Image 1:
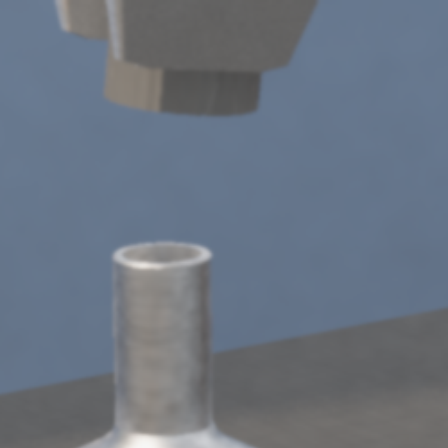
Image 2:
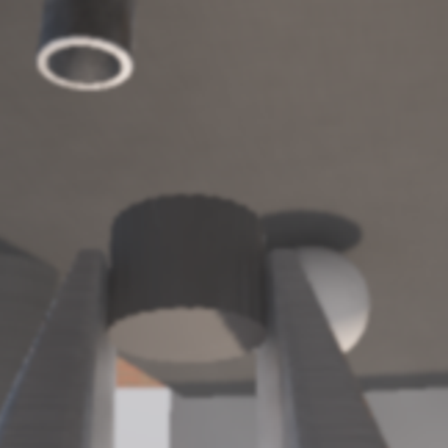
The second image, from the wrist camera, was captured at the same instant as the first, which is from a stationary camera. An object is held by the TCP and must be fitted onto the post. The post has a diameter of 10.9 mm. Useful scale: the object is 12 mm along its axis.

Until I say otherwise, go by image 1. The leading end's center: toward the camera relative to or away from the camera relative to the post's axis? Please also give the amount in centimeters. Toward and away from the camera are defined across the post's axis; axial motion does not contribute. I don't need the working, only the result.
toward, 1.19 cm
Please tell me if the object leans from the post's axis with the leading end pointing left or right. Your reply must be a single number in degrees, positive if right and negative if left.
-6
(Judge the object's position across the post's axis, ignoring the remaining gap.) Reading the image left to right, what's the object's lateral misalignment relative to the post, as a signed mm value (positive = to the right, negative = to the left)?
+2.2 mm
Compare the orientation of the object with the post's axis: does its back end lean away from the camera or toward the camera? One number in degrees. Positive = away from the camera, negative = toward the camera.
1
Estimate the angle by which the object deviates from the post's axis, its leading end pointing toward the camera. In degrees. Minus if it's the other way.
1
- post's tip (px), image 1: [161, 253]
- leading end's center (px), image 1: [180, 101]
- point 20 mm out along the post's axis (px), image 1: [159, 73]
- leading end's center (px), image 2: [187, 230]
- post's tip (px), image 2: [84, 65]
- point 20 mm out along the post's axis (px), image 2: [70, 231]
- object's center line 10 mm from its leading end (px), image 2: [187, 320]
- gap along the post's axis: 1.90 cm
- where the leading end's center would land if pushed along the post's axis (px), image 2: [190, 74]
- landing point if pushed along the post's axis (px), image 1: [182, 279]
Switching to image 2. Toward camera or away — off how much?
0.8 mm away from the camera.
